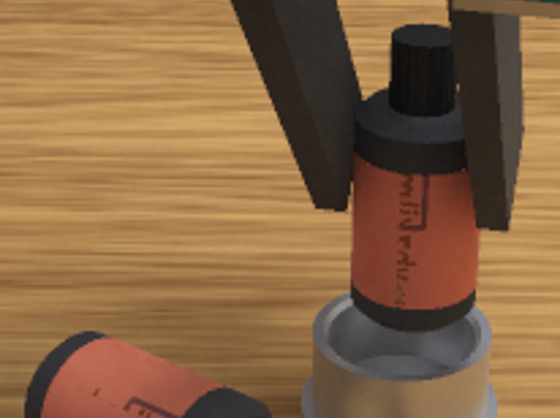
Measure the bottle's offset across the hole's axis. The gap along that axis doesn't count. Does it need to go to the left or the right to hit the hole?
left
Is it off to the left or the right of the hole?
right
